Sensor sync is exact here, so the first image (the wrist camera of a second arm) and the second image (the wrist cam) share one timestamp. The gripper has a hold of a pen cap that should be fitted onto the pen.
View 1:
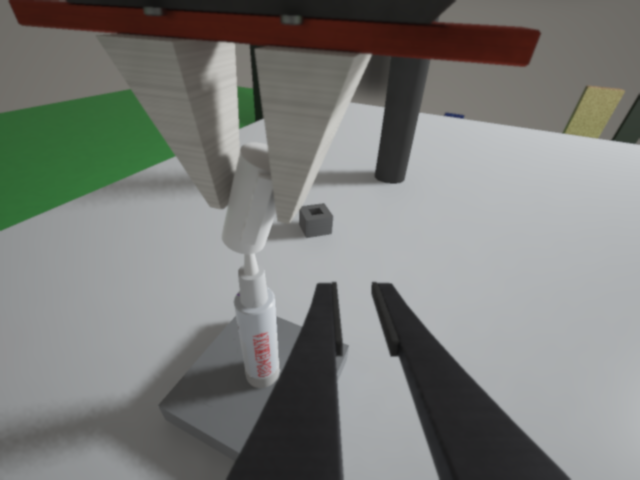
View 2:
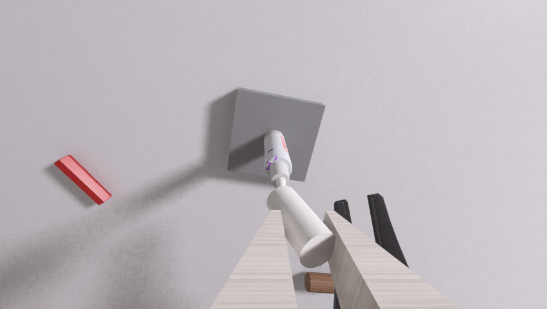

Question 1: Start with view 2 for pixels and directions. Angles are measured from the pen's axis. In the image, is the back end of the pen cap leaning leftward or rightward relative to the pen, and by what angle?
Rightward, 18.4°

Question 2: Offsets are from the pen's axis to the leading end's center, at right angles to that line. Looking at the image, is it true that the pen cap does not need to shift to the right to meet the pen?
No

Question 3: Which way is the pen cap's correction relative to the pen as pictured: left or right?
Right

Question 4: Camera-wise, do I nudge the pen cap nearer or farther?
nearer

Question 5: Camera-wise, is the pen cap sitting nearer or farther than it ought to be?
farther

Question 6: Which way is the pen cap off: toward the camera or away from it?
Away from the camera, 1.0 mm.

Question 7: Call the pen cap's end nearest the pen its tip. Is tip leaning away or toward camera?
toward

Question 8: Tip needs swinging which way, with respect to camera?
Away from the camera.

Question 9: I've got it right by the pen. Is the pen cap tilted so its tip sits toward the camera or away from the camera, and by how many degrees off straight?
Tip toward the camera, 3.1°
